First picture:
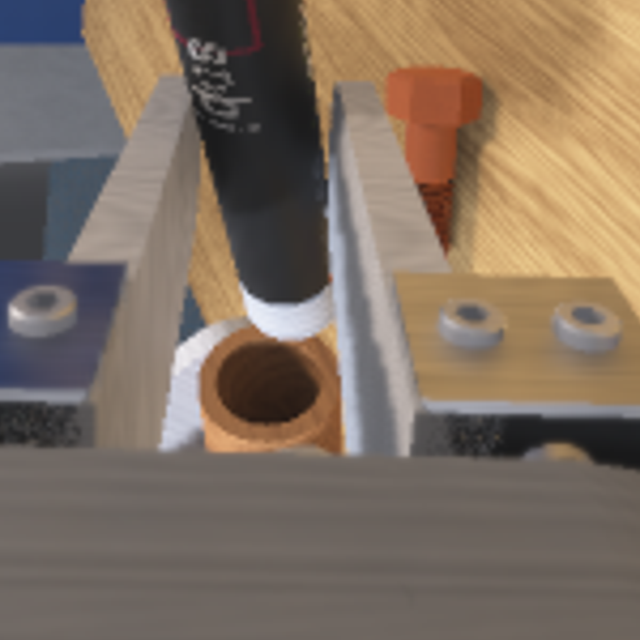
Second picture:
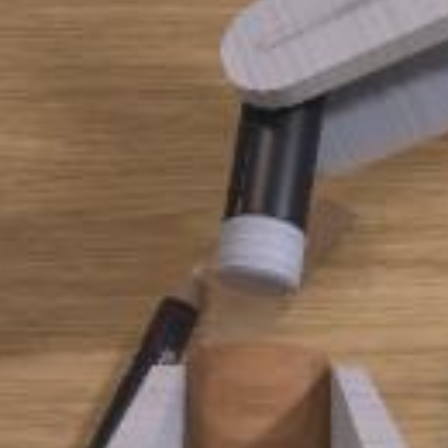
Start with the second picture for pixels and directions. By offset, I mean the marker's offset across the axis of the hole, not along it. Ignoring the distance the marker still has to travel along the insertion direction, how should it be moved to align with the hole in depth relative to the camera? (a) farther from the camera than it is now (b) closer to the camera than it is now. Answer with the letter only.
b
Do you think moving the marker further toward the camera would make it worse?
No
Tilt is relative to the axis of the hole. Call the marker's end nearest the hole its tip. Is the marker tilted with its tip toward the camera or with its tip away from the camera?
It's tilted 7° with its tip away from the camera.
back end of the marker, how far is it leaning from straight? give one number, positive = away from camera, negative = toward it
-7°
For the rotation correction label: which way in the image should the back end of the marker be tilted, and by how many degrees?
Left, 8°
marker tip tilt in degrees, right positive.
-8
